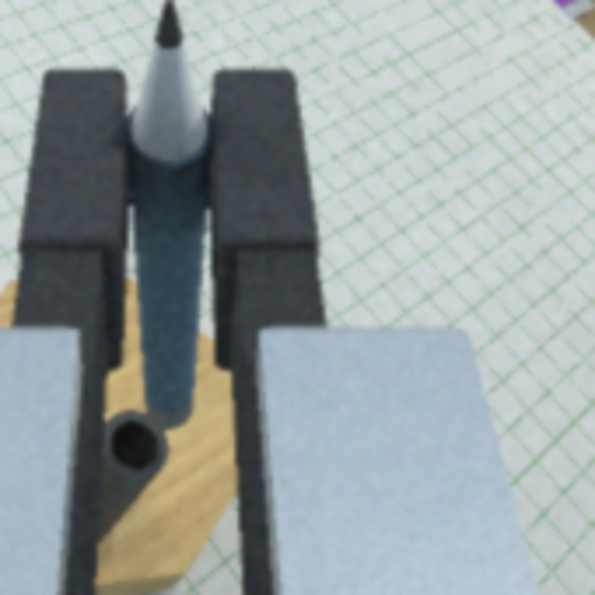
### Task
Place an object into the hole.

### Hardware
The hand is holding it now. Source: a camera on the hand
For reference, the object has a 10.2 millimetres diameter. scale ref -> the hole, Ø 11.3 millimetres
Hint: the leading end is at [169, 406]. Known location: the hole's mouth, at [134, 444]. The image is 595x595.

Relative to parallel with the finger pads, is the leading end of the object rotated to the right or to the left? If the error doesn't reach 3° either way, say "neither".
neither

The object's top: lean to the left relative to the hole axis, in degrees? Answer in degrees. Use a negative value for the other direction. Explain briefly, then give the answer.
Leading end at [169, 406]
50 mm back along its center line: [169, 317]
If it were straight, that would be at [257, 287]
The difference has a component of 85.1 px to the left
At about 5.67 px/mm, that's 85.1 / 5.67 = 15.0 mm
Its top leans asin(15.0 / 50) = 17° that way, so its leading end points to the right
Answer: 17

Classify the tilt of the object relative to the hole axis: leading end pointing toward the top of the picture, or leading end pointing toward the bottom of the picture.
up
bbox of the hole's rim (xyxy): [110, 420, 159, 470]
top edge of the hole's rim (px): [135, 420]
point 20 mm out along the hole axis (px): [161, 408]
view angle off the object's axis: 17°
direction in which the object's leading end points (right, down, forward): [0.00, 0.54, 0.84]
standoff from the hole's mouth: 21.3 mm
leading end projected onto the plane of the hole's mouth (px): [140, 445]
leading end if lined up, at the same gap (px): [163, 405]
